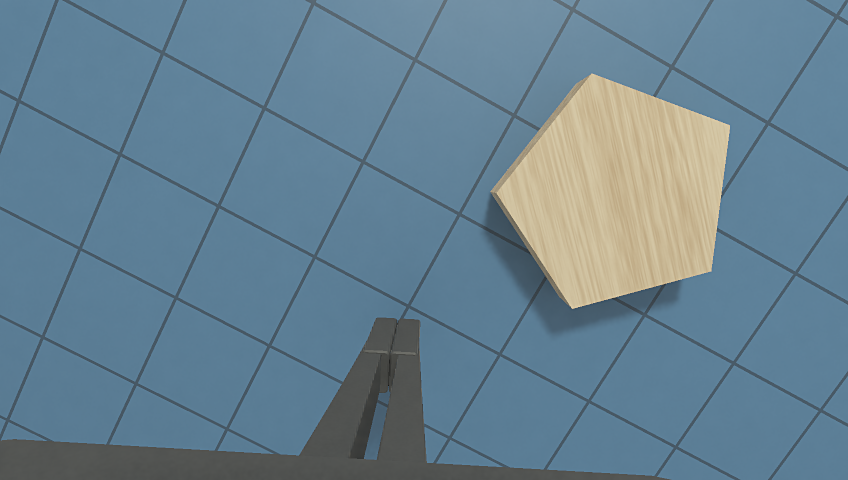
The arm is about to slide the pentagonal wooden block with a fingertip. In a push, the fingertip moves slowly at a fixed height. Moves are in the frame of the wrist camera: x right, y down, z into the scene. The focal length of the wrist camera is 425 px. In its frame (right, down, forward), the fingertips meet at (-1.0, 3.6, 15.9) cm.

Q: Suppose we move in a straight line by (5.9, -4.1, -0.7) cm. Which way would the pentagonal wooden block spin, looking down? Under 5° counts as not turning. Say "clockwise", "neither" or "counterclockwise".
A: neither

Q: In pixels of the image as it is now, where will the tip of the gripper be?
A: (560, 223)
